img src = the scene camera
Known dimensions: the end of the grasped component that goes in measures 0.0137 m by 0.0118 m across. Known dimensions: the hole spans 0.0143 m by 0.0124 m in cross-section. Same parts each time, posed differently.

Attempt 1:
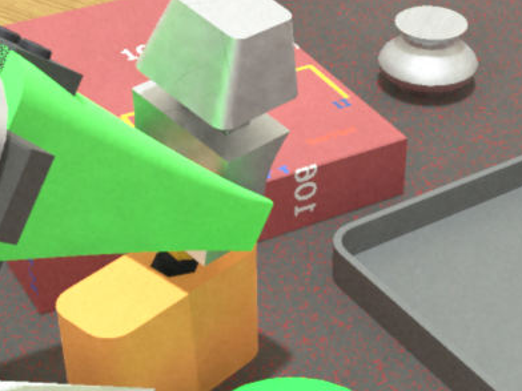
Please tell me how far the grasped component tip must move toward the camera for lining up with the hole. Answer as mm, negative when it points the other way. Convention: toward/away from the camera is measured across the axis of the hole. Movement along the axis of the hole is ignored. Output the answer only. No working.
+0.6

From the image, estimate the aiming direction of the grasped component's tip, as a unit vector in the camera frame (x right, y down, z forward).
[-0.24, 0.69, 0.68]

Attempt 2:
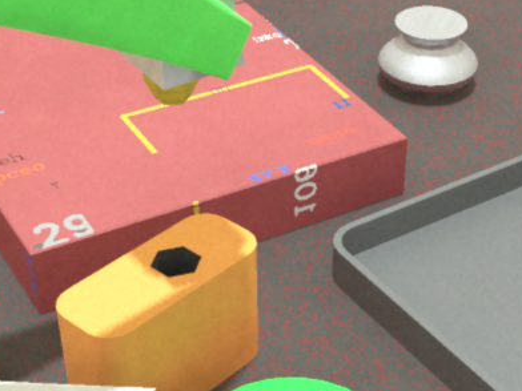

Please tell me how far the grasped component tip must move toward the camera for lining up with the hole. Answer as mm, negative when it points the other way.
+1.9

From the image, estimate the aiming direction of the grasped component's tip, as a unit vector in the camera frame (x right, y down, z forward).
[-0.03, 0.77, 0.63]

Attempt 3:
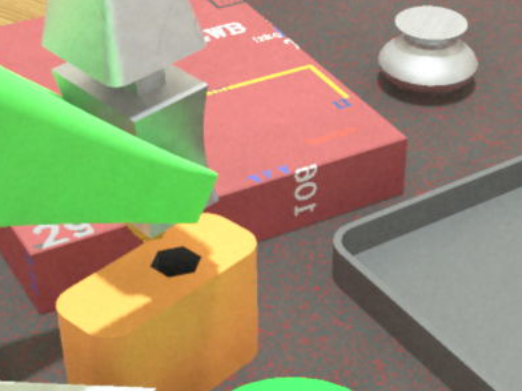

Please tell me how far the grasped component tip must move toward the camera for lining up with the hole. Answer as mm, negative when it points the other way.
+1.5

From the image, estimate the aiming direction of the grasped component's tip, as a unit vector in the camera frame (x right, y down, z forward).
[0.01, 0.75, 0.66]

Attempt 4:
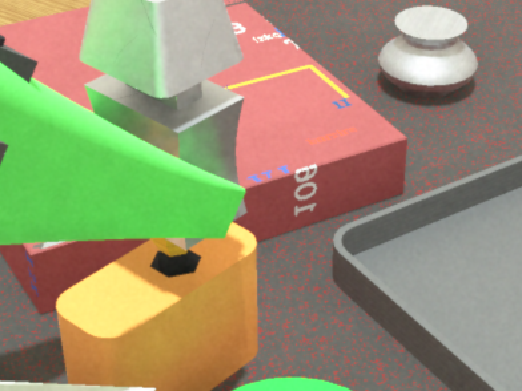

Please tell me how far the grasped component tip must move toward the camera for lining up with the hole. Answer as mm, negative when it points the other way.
0.0

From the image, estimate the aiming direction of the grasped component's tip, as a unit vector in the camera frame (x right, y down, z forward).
[-0.03, 0.77, 0.63]

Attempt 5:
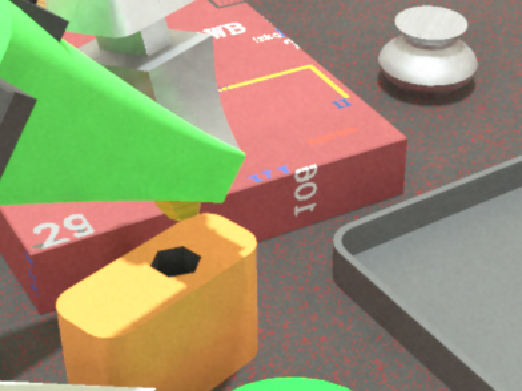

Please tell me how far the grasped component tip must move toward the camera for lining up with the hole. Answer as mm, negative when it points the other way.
+3.0

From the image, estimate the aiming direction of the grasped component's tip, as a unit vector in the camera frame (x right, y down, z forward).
[0.19, 0.83, 0.53]

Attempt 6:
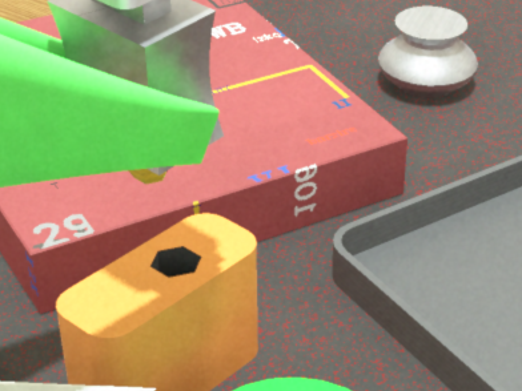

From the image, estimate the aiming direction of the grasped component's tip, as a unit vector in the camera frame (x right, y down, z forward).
[-0.01, 0.75, 0.66]

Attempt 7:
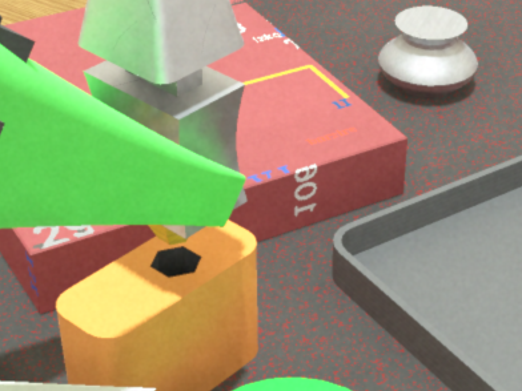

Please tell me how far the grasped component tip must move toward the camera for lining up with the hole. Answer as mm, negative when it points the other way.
-0.1

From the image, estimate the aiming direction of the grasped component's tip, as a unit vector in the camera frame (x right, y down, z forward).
[-0.03, 0.77, 0.63]

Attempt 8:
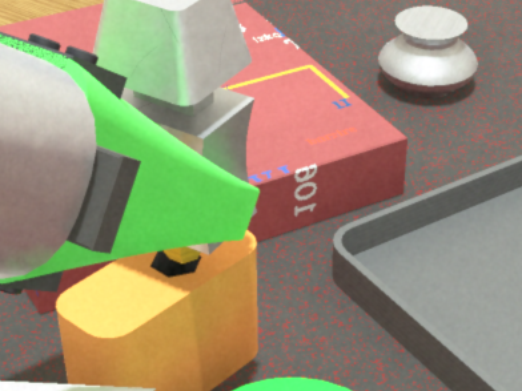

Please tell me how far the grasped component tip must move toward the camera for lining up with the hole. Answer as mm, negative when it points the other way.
-0.4

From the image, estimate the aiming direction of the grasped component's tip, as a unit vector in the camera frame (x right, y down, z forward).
[-0.03, 0.77, 0.63]
